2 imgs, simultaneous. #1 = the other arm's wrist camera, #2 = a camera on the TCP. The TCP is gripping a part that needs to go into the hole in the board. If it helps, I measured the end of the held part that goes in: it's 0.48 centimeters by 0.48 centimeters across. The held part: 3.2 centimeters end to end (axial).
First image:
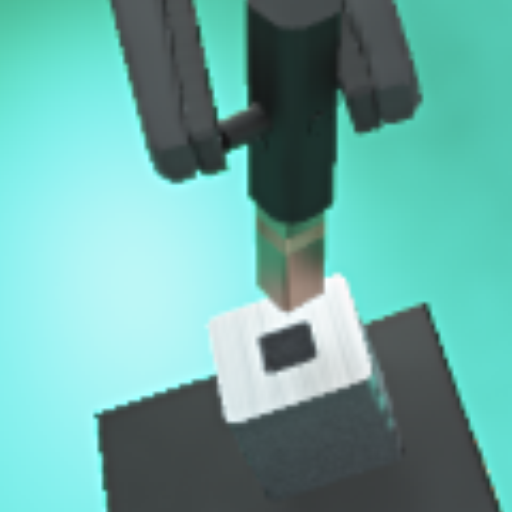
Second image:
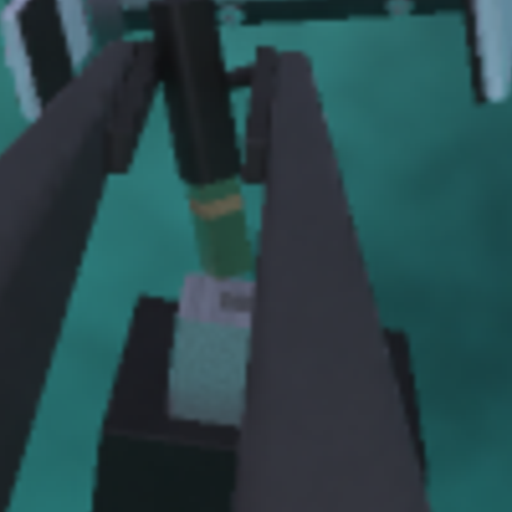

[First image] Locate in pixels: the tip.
[289, 290]
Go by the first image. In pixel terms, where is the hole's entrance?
[287, 347]
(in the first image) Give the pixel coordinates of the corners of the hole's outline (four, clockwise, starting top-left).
[256, 336], [308, 319], [318, 357], [265, 375]
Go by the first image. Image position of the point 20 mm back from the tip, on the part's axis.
[291, 118]
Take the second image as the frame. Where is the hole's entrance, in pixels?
[241, 302]
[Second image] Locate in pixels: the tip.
[228, 270]
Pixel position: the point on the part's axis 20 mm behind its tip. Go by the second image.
[197, 102]
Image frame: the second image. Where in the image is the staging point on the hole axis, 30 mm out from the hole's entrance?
[277, 53]
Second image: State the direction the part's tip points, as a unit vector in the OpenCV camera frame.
[0.16, 0.97, 0.20]
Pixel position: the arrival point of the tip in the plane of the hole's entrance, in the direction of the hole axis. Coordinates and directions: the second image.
[222, 307]
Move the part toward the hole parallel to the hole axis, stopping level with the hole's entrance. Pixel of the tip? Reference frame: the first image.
[303, 323]
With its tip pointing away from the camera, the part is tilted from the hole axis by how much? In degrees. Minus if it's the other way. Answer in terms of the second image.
-1
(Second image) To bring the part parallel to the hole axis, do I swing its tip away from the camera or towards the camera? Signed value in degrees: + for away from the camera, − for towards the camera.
1
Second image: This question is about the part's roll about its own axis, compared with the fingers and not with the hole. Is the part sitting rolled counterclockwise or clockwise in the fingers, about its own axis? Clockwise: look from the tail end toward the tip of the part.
counterclockwise
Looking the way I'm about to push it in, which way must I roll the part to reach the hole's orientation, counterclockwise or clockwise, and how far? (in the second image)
Clockwise, 28°.
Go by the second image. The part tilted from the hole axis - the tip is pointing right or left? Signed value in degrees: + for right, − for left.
17
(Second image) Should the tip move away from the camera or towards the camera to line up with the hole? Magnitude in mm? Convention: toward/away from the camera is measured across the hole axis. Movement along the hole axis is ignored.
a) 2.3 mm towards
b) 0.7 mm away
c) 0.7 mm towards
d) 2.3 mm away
d
